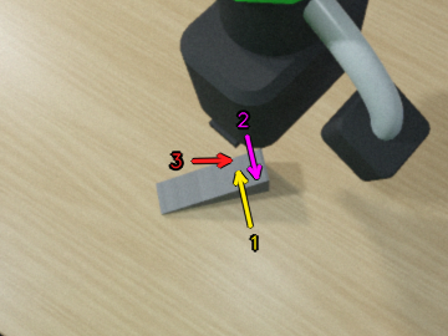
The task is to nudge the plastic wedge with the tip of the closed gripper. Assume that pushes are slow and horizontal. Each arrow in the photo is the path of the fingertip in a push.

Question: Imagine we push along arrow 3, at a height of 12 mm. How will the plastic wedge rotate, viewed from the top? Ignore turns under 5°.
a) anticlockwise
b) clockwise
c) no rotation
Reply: c
